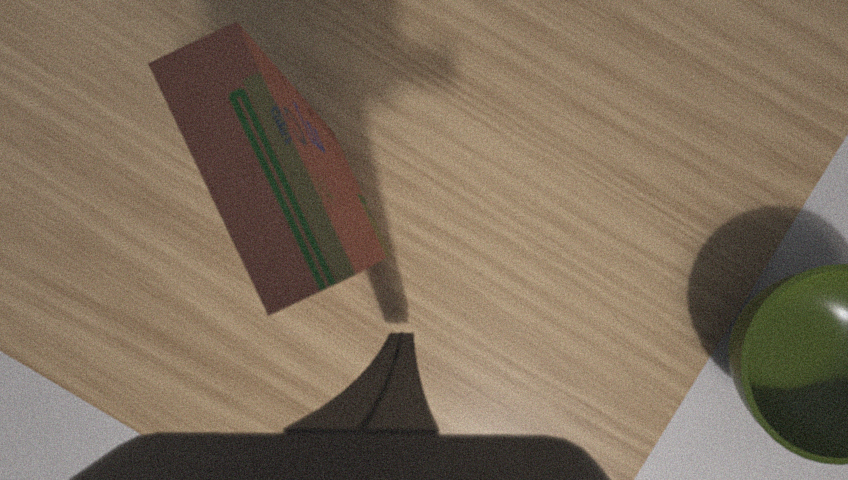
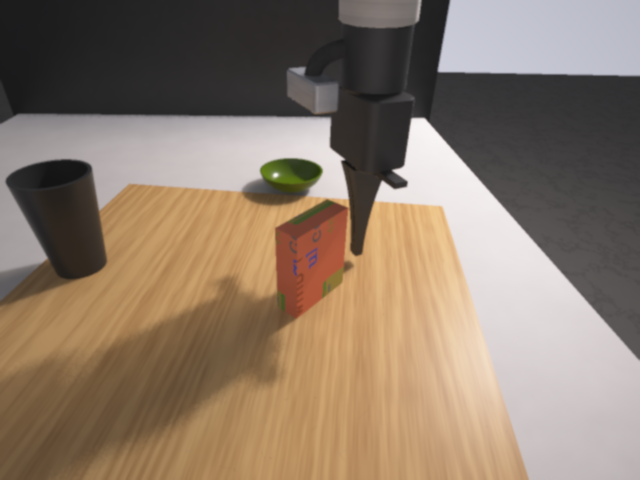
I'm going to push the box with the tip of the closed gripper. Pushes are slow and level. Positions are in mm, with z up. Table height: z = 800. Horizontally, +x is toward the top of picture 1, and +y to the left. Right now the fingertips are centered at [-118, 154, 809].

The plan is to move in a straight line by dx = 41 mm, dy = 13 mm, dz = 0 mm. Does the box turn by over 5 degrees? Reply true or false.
false

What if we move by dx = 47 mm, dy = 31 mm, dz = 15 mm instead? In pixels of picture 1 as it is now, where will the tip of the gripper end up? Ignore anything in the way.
[327, 244]

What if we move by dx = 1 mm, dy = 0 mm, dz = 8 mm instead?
[400, 344]

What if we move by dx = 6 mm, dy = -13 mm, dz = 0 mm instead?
[428, 327]

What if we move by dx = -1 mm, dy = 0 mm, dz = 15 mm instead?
[399, 354]
